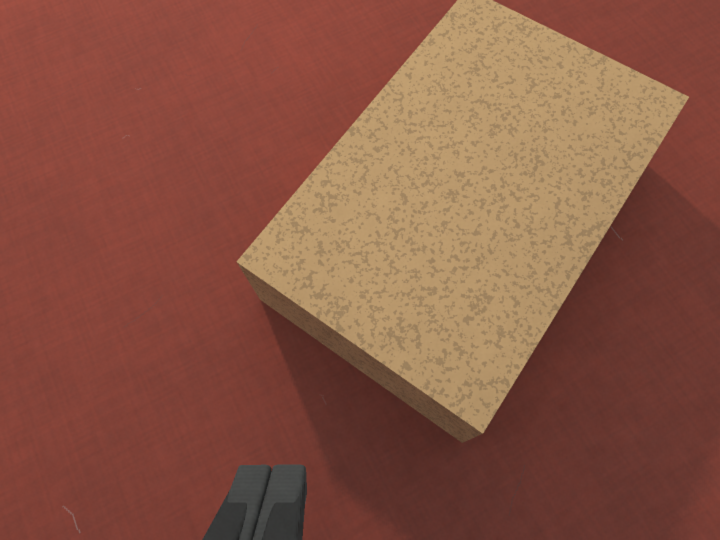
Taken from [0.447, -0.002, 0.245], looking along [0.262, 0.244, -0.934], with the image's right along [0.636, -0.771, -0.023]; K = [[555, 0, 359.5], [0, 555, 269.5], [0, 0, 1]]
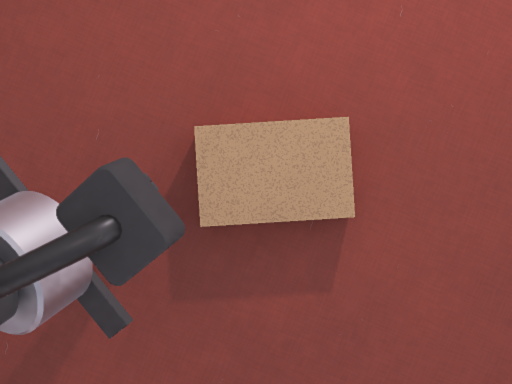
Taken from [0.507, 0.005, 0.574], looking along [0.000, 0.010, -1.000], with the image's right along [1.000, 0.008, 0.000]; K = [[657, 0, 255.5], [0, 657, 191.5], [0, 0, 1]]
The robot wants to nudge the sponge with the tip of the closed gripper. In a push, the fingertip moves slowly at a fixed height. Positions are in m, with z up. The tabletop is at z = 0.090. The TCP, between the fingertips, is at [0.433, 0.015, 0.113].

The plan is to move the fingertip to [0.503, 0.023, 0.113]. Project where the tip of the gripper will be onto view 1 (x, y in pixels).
[435, 237]

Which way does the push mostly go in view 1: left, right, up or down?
up

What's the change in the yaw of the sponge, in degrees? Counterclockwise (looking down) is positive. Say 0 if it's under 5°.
0
